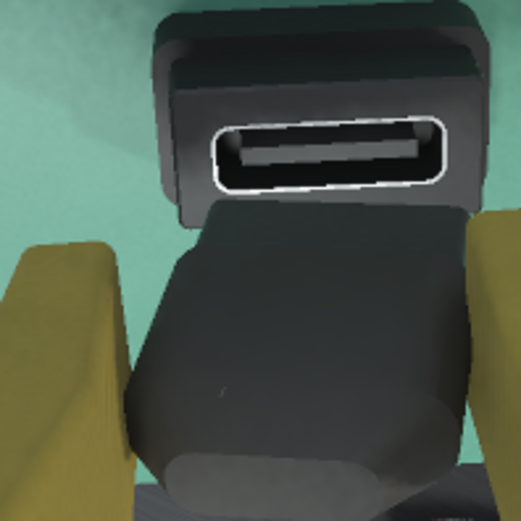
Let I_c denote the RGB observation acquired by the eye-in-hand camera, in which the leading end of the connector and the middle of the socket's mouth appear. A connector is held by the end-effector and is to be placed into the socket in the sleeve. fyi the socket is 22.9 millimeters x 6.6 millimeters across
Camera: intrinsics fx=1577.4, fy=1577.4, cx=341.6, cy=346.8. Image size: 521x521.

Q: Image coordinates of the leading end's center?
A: [340, 231]
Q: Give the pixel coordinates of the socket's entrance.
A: [330, 155]
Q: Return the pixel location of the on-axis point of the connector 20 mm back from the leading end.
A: [302, 376]
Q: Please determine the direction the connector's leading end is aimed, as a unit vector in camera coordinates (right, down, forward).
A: [0.14, -0.60, 0.78]
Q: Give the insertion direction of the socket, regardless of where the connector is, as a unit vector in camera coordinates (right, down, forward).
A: [-0.07, -0.49, 0.87]
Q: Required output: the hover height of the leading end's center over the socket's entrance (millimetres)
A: 26.5
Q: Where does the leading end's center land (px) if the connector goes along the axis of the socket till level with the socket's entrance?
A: [320, 117]
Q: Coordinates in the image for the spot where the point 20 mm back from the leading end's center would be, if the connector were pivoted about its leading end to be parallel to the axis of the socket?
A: [359, 346]
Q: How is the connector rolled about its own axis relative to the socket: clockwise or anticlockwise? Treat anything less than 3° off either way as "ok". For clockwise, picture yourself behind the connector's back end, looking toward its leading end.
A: ok
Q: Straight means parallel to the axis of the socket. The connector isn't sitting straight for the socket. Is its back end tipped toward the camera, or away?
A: Away
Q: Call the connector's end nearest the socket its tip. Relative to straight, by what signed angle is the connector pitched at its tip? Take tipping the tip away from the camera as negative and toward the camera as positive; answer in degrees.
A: +6°
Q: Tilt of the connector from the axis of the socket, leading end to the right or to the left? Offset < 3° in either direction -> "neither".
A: right
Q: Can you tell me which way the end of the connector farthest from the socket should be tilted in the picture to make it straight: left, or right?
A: Right
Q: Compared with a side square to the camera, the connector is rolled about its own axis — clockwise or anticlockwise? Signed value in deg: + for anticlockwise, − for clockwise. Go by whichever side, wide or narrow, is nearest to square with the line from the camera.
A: 15
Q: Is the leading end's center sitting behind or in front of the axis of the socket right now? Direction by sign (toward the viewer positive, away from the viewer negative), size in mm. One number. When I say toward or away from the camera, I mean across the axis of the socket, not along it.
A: 4.2
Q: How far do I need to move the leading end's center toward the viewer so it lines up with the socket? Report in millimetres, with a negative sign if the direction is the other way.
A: -4.2
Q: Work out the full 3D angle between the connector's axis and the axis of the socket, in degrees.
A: 15
